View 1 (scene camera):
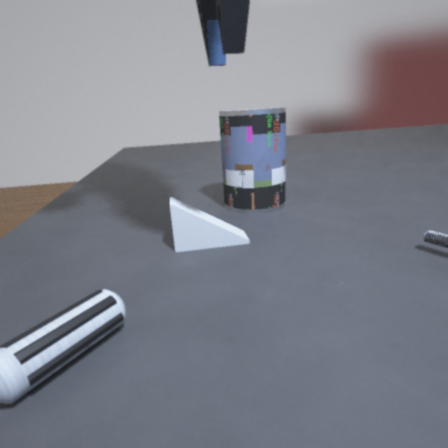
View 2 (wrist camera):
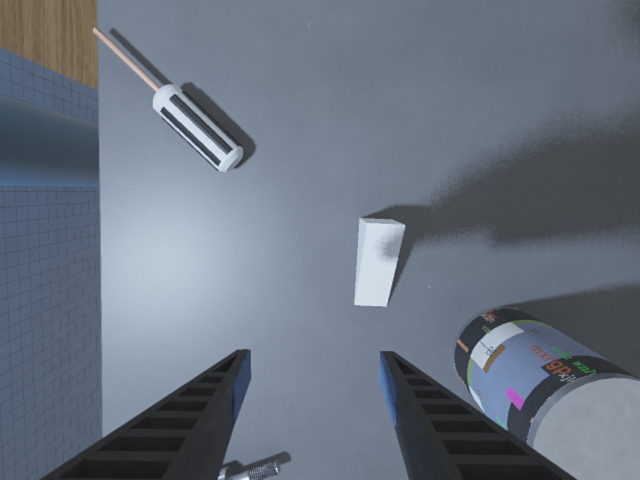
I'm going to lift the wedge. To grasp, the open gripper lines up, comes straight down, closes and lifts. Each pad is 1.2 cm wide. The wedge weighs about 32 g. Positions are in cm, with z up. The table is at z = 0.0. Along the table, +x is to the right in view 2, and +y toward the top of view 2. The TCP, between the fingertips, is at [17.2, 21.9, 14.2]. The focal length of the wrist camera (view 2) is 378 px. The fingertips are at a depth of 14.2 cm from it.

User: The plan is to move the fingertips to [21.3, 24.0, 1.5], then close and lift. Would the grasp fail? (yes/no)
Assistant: no
